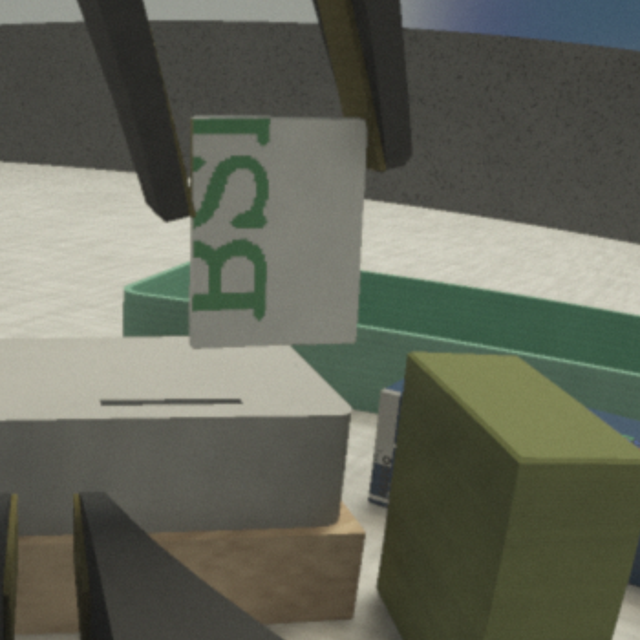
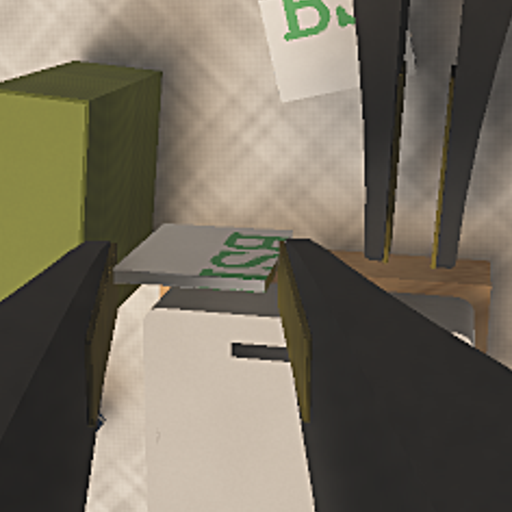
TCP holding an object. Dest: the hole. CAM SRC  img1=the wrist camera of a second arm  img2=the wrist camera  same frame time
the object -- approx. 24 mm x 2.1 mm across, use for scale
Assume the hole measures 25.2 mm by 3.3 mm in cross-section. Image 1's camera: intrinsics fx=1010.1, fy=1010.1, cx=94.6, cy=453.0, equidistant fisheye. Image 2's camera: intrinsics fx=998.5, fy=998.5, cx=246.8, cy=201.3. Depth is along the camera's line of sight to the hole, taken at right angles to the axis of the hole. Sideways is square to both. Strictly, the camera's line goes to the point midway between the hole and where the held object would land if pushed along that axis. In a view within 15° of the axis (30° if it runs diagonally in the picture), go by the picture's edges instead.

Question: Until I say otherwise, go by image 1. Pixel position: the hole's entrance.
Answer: [171, 402]
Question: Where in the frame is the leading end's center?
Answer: [273, 343]
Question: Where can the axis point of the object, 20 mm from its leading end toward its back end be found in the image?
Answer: [278, 204]
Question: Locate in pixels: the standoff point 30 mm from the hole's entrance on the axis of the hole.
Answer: [178, 231]
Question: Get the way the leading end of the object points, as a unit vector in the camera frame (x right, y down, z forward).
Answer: [0.02, 0.91, 0.41]
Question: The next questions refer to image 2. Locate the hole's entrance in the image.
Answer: [289, 355]
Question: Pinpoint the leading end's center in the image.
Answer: [228, 232]
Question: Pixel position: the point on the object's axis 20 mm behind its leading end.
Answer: [204, 260]
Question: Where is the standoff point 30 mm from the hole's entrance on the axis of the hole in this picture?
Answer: [260, 420]
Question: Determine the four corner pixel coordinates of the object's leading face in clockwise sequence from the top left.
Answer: [164, 223], [293, 230], [293, 241], [164, 234]
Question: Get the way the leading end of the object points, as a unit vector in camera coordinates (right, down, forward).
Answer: [0.17, -0.20, 0.96]
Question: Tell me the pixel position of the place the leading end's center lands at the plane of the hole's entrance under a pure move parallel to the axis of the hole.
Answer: [250, 206]
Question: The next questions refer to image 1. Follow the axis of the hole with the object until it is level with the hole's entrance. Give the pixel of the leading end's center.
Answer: [263, 469]
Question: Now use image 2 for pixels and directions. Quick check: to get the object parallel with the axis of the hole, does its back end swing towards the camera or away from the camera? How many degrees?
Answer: Away, 3°
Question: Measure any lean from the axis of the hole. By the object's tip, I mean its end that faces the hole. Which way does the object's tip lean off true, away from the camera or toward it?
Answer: Away
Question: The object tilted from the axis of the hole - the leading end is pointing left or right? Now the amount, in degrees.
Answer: Left, 1°
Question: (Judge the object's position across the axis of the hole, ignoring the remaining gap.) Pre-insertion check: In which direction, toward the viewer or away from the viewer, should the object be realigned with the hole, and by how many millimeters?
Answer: Away from the viewer, 23.4 mm
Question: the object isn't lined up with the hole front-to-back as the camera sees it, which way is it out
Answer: forward, toward the camera
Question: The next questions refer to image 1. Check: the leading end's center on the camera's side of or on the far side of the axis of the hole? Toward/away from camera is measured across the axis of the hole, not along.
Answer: Camera's side
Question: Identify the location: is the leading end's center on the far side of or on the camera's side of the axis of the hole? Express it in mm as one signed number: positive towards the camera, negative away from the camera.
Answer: 28.6
